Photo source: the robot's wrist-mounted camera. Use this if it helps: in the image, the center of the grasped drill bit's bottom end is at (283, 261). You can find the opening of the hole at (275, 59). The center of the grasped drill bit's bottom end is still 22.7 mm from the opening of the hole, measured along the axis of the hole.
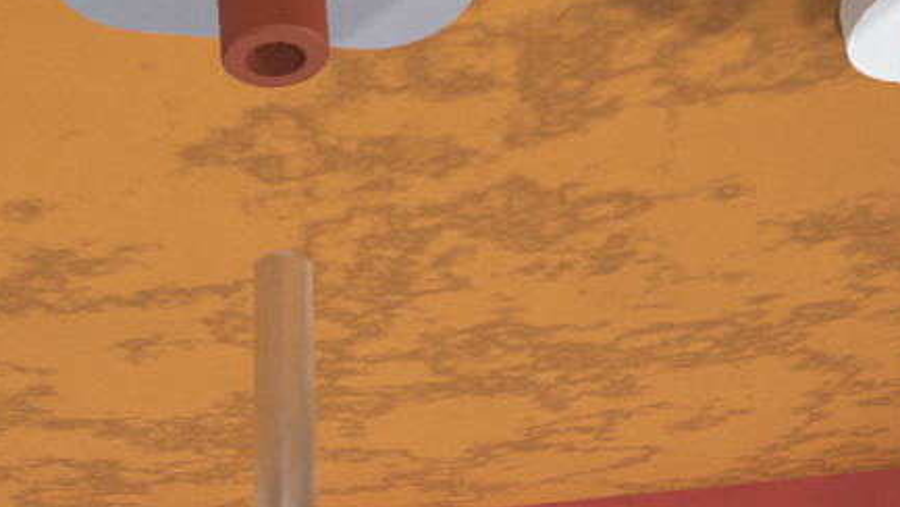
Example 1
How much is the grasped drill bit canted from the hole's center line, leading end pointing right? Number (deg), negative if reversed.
+3.1
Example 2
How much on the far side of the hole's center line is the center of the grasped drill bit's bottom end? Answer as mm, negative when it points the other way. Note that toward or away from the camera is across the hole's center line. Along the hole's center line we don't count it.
+5.0
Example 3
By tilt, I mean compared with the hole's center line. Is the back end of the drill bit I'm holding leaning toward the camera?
Yes.
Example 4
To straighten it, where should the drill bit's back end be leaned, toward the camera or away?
It should be leaned away from the camera.
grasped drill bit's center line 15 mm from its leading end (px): (284, 386)
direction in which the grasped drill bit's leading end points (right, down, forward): [-0.01, -0.96, 0.28]
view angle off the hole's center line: 57.6 deg
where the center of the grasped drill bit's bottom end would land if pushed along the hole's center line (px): (270, 83)
